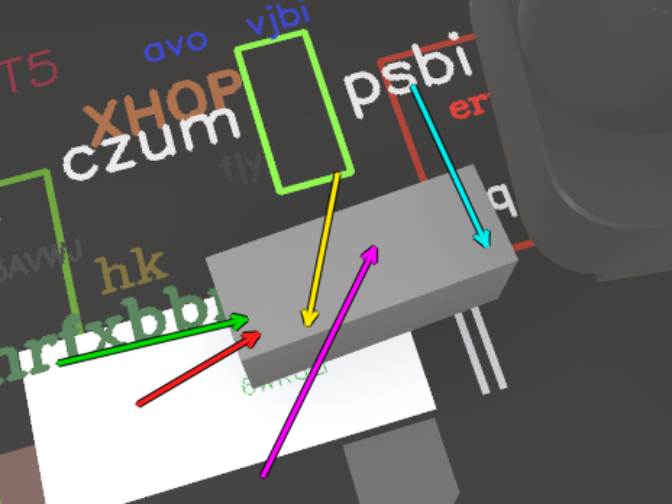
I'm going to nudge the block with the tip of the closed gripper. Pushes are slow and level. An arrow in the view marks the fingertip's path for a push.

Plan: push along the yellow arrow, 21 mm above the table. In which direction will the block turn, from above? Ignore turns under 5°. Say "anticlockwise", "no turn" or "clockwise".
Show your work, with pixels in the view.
The push goes from (337, 174) to (307, 323).
In the view, it goes mostly down.
The center of mass is at (360, 279).
The push's line passes left of the center of mass.
Pushing down, left of the center of mass, turns it counterclockwise.
Answer: anticlockwise
